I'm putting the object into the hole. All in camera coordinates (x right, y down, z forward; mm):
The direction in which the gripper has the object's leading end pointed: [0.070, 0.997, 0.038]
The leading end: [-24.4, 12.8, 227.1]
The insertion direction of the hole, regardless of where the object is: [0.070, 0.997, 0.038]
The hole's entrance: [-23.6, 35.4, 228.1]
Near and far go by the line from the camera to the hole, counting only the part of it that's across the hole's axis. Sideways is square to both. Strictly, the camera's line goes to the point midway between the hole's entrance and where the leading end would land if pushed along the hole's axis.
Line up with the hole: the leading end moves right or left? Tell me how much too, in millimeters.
left, 0.8 mm

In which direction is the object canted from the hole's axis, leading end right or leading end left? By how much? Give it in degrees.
0°

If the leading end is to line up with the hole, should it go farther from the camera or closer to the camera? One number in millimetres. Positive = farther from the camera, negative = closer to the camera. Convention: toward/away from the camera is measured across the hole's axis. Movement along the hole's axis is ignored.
0.2
